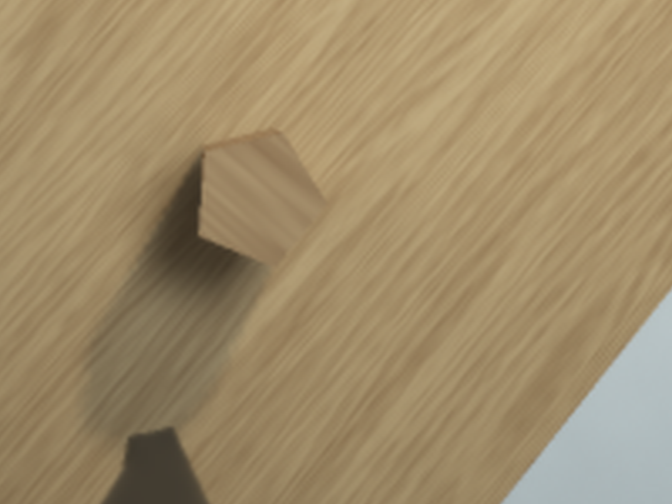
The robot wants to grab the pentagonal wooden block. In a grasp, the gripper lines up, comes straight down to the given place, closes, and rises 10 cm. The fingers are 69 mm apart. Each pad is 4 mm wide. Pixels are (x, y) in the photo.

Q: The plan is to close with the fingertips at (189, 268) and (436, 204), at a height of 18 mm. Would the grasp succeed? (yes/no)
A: no
